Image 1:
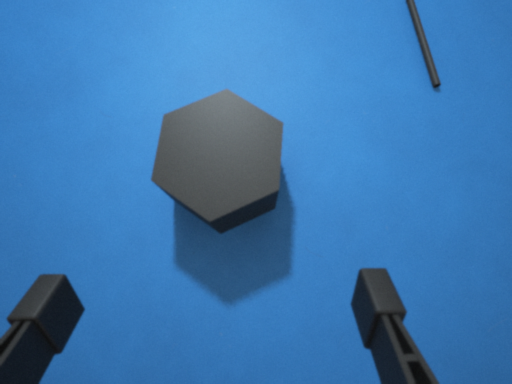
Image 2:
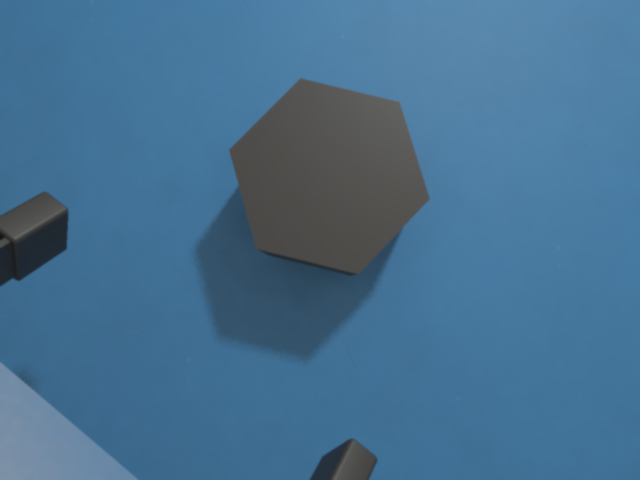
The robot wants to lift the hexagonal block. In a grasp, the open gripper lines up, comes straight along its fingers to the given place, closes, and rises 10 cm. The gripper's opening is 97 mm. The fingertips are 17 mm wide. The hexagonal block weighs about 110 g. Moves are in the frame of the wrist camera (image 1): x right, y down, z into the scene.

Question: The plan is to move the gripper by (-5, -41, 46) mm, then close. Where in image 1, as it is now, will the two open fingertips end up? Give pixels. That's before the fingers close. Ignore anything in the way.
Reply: (122, 181) and (314, 177)

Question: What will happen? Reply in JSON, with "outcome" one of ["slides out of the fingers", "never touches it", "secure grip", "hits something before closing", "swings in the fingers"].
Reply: {"outcome": "secure grip"}

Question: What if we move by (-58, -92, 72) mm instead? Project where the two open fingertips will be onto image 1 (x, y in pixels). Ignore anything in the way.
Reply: (52, 95) and (215, 91)

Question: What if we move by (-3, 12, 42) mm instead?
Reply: (121, 286) and (318, 283)

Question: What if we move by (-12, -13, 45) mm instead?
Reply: (106, 235) and (299, 231)

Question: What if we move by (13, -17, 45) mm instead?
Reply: (156, 228) and (350, 224)

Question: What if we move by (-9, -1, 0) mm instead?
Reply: (51, 289) and (328, 284)

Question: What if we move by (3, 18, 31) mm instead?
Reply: (124, 308) and (337, 304)

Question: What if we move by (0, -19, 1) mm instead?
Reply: (77, 237) and (353, 232)

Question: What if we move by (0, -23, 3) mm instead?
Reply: (82, 226) and (351, 221)
